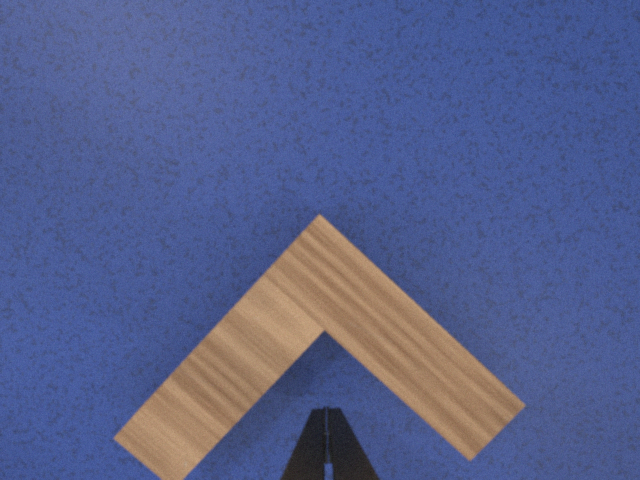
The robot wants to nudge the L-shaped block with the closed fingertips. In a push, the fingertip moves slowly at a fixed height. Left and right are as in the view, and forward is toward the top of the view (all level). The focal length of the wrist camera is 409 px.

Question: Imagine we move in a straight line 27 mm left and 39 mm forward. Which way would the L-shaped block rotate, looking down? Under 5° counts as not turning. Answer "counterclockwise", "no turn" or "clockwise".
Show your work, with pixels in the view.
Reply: The push goes from [326, 419] to [255, 321].
In the view, it goes mostly up.
The center of mass is at [316, 349]. Projected to the push's height, it's at [316, 354].
The push's line passes left of the center of mass.
Pushing up, left of the center of mass, turns it clockwise.
Answer: clockwise
